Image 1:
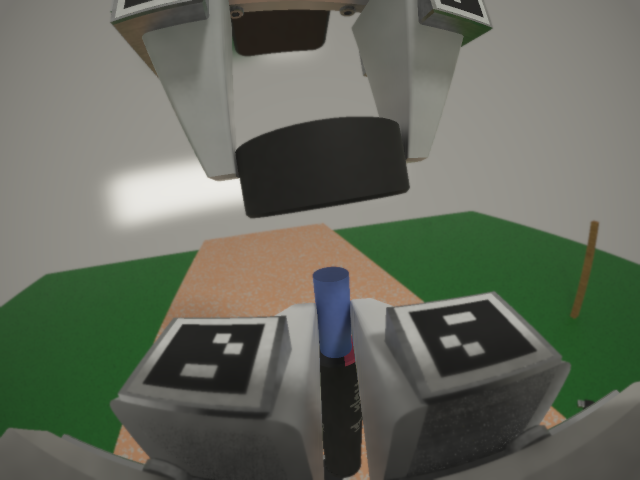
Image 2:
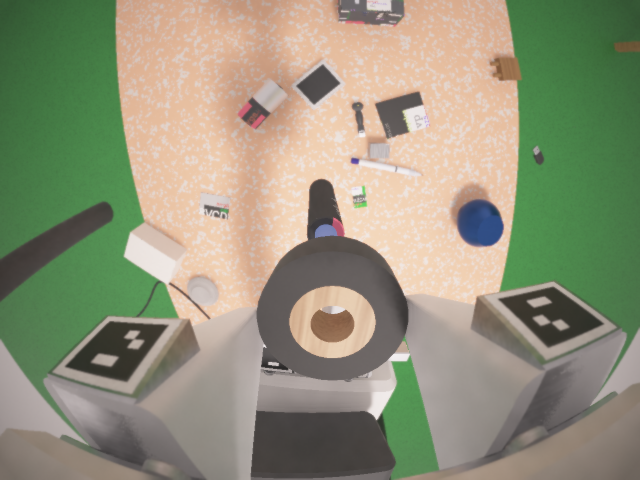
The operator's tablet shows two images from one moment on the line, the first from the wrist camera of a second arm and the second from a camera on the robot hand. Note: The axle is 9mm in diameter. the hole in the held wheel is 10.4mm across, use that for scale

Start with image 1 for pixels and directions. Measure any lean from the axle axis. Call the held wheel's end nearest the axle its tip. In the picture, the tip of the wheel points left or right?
right
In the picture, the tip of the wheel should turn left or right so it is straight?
left
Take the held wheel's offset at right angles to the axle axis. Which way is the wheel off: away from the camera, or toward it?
toward
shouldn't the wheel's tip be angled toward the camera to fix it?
no
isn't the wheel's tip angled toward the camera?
yes
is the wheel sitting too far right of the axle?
yes
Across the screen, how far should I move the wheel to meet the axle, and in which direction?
1 mm to the left
